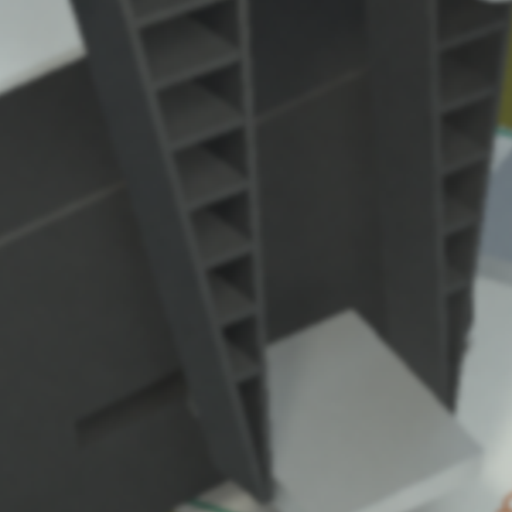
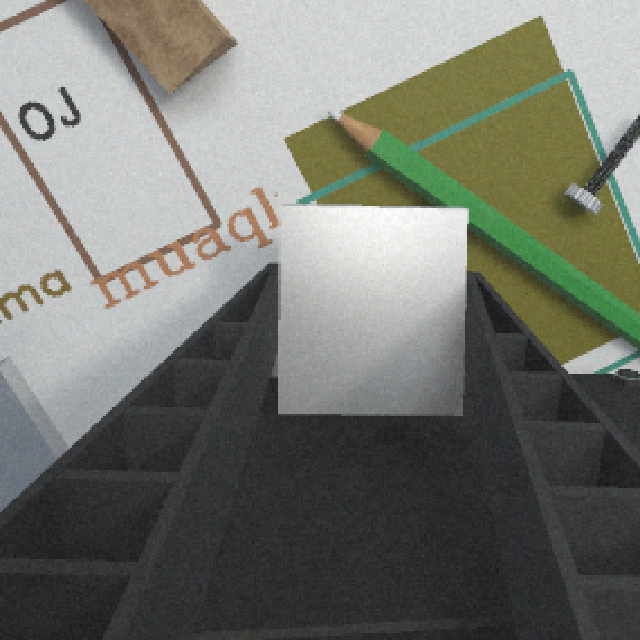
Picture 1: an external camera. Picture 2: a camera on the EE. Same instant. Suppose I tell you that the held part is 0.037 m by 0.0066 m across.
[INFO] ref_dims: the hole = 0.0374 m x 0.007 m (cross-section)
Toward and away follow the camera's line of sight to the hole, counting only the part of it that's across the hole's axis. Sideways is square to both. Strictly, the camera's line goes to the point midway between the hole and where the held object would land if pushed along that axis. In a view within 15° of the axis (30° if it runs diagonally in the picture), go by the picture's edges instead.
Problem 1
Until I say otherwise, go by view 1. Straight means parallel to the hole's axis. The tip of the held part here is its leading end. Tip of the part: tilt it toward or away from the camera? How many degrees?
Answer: Away, 7°
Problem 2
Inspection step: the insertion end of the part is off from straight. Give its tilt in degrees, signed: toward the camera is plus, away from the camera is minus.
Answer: 7°
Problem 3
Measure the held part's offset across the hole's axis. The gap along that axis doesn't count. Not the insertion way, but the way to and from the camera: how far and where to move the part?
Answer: 7.6 mm closer to the camera
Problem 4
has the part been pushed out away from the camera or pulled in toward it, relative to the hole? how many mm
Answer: pushed out away from the camera, 7.6 mm
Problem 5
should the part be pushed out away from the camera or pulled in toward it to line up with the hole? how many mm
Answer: pulled in toward the camera, 7.6 mm
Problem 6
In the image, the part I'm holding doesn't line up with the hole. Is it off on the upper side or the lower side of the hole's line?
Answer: upper
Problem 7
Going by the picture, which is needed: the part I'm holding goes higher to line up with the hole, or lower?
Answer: lower
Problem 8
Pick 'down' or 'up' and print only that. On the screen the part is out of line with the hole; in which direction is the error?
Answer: up
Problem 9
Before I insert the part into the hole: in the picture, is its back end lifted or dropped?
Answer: Dropped
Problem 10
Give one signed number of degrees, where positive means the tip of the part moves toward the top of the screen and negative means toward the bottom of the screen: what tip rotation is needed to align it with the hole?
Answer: -4
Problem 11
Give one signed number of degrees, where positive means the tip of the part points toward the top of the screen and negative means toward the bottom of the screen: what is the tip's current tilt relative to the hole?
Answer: 4
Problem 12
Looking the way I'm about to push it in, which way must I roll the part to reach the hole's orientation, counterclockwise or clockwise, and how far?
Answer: Counterclockwise, 5°.
